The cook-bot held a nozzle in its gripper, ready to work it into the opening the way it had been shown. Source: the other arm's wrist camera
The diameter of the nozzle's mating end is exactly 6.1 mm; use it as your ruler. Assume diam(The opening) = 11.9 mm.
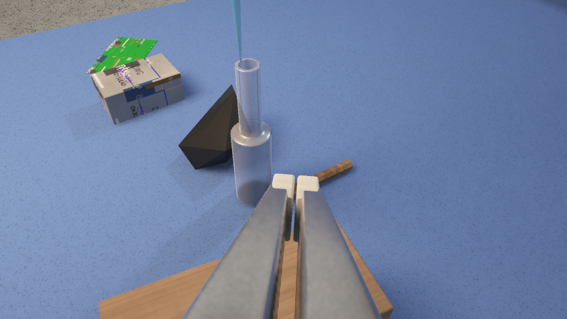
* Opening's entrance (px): (247, 64)
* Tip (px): (240, 62)
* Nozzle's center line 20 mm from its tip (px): (238, 34)
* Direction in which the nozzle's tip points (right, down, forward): [-0.02, 0.65, 0.76]
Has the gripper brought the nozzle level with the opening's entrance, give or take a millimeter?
Yes
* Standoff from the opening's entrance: 0.2 mm
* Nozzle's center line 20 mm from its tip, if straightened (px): (238, 33)
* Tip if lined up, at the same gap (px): (247, 64)
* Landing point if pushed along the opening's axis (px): (240, 62)
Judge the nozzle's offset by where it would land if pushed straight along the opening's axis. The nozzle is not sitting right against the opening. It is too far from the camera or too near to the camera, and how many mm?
Too far from the camera, by 2.4 mm.
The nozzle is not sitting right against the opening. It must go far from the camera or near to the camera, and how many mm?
Near to the camera, by 2.4 mm.
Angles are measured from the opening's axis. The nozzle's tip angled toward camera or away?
away
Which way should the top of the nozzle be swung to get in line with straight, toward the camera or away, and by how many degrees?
Away from the camera, 4°
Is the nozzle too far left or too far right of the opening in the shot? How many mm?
Left, 4.2 mm
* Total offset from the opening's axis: 4.8 mm
